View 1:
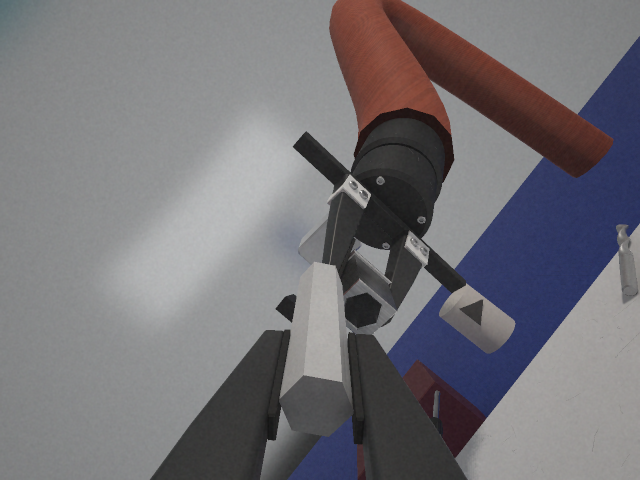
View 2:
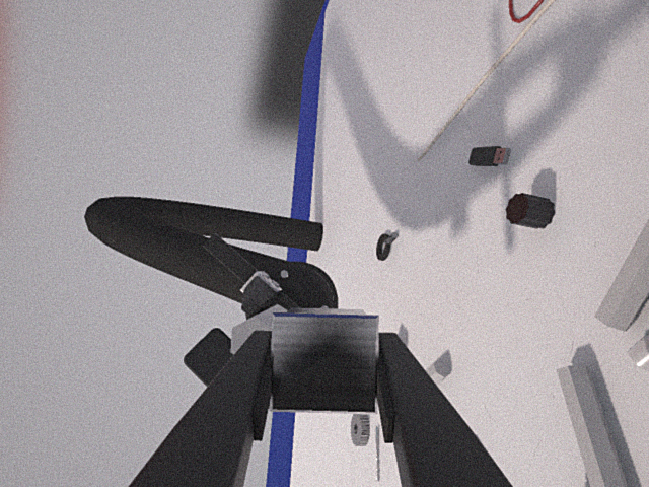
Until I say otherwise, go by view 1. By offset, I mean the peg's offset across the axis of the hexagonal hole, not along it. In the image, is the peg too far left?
Yes
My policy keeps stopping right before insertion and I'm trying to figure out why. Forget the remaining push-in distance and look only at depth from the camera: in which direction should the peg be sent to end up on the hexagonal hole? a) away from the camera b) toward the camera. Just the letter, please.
a
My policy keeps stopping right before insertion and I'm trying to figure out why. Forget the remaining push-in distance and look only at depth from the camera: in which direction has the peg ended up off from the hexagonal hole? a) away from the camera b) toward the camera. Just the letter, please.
b
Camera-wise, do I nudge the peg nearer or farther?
farther
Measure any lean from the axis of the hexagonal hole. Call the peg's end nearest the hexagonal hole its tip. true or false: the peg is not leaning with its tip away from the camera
false
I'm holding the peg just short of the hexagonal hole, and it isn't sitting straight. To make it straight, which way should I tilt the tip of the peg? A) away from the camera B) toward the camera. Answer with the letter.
B
